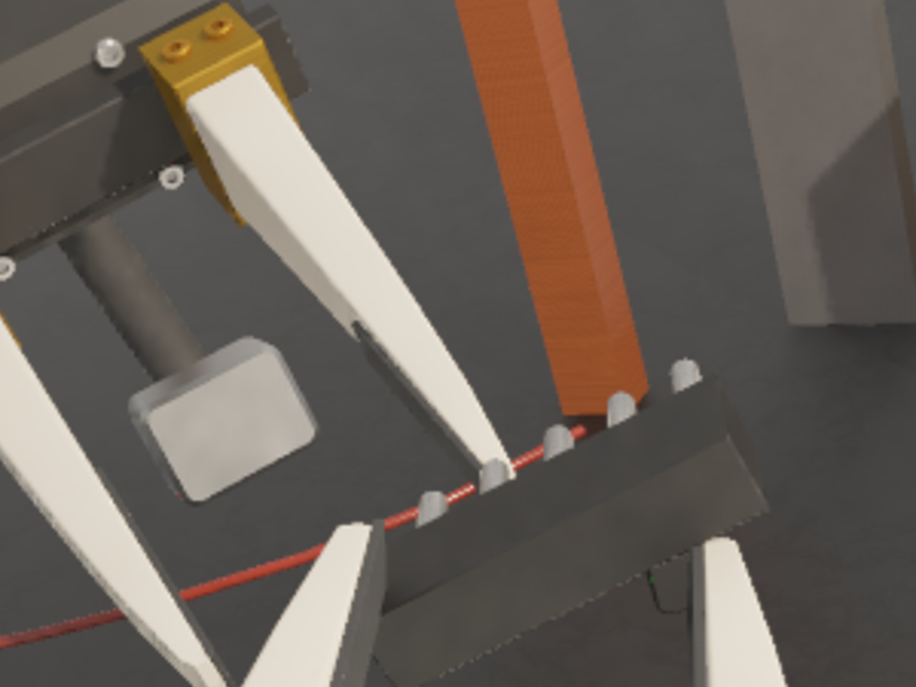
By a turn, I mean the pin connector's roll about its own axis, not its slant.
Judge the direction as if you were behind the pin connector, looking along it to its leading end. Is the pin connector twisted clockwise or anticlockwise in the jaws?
Anticlockwise
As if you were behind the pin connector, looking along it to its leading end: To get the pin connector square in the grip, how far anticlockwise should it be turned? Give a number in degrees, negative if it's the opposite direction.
-30.6
